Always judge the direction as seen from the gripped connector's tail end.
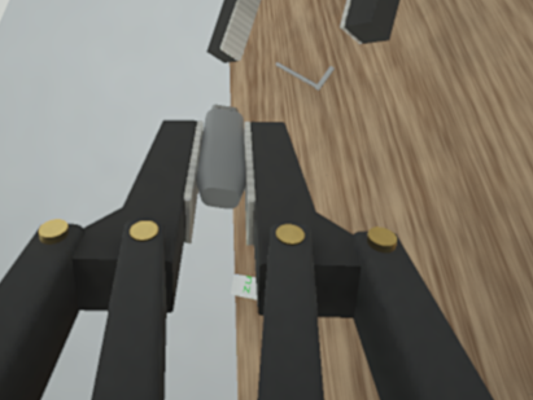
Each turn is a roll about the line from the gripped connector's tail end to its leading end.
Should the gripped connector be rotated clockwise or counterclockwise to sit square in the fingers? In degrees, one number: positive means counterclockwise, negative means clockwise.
8.4
